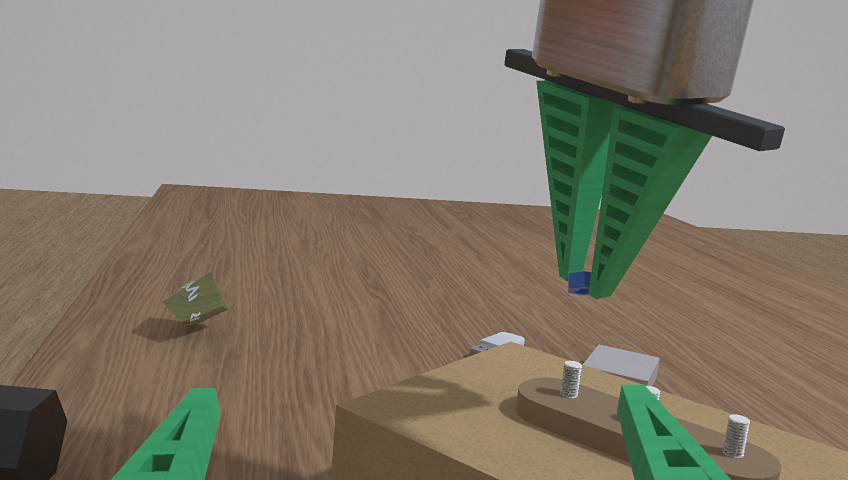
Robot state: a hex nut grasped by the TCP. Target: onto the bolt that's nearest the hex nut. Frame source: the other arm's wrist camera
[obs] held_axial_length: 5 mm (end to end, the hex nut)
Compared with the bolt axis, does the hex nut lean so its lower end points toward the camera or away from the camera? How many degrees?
toward, 30 degrees

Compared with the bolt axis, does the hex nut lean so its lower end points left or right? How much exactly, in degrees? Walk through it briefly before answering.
Lower end at (583, 291)
10 mm back along its center line: (583, 261)
If it were straight, that would be at (587, 261)
The difference has a component of 4.4 px left
At about 3.14 px/mm, that's 4.4 / 3.14 = 1.4 mm
Its rear end leans asin(1.4 / 10) = 8° that way, so its lower end points right
=> right, 8 degrees

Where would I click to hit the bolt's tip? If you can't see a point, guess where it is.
(573, 363)

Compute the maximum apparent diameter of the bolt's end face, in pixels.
18 px

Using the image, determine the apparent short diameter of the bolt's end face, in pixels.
6 px

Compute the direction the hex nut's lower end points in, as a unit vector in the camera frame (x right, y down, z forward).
[-0.05, 0.94, -0.33]

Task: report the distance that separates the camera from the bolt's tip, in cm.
27.1 cm

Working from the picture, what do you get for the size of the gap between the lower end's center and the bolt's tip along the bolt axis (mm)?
24.4 mm

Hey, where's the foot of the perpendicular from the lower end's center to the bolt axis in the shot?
(582, 292)

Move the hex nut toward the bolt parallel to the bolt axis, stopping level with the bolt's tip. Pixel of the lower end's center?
(573, 362)
